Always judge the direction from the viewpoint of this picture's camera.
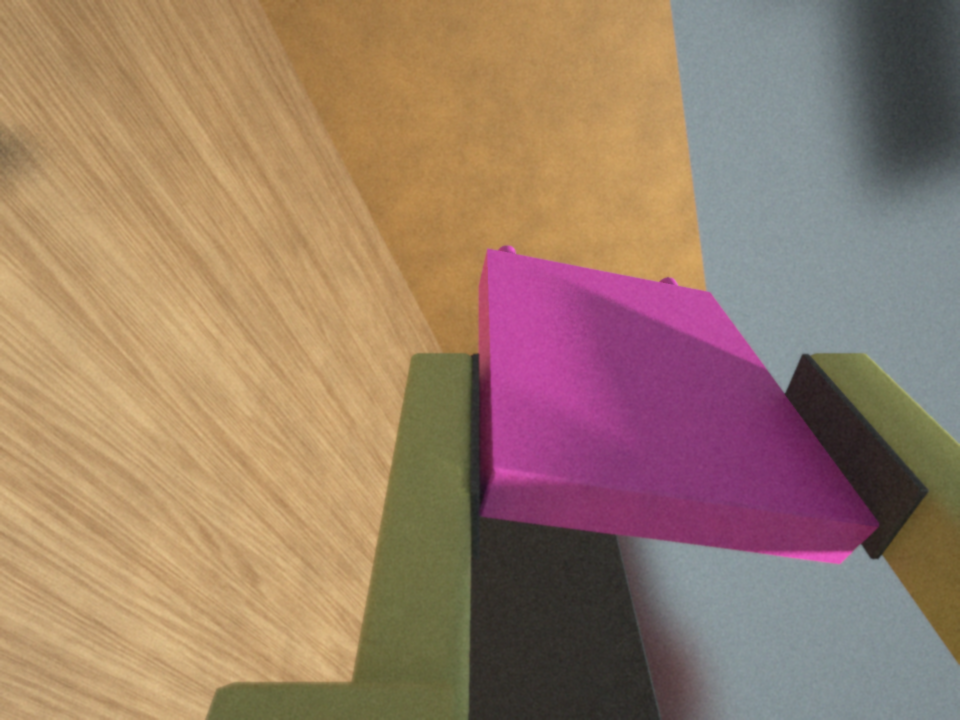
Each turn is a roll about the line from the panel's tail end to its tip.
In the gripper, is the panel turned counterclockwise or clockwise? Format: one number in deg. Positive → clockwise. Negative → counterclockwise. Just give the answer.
11.8
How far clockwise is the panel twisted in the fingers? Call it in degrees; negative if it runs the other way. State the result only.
11.8
